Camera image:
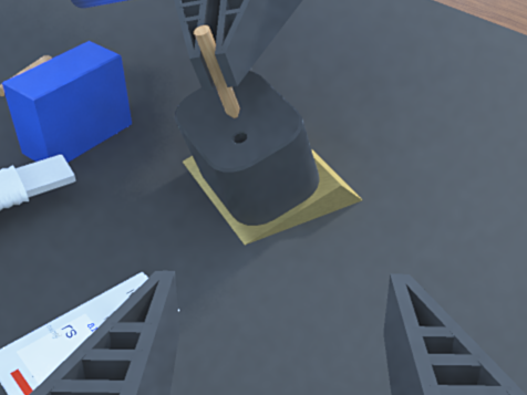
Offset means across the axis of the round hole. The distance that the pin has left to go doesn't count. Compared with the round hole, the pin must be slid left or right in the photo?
Left
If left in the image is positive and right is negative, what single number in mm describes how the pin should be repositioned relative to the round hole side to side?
+1.1 mm
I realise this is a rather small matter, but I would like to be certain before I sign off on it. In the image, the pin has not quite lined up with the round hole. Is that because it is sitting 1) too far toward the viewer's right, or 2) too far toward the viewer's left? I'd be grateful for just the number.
1
